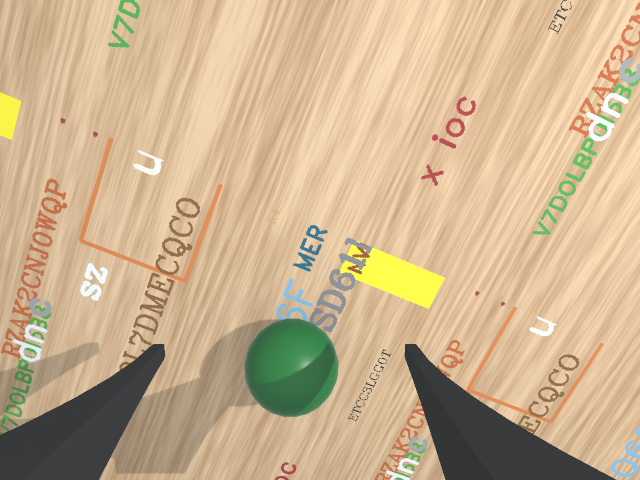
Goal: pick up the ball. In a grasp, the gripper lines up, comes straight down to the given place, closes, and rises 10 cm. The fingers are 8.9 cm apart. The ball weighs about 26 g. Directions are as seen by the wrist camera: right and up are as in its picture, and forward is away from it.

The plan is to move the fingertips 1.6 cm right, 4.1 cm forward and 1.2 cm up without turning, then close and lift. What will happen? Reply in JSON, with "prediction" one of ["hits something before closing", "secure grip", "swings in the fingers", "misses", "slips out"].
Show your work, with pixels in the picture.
Open fingertips: (231, 299) and (419, 300)
Their height above the table: 1.4 cm
Way in: clear.
Between the pads: nothing. They close 0.5 cm to the side of it.
Answer: {"prediction": "misses"}
